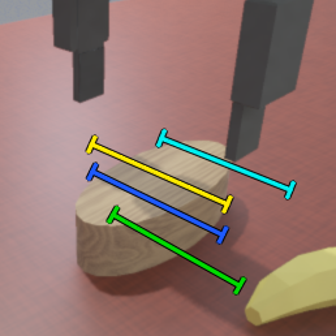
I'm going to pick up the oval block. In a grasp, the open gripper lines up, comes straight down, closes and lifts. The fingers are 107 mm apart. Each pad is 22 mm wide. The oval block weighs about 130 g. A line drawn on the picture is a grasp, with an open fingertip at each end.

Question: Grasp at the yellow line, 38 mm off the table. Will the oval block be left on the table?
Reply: Yes.
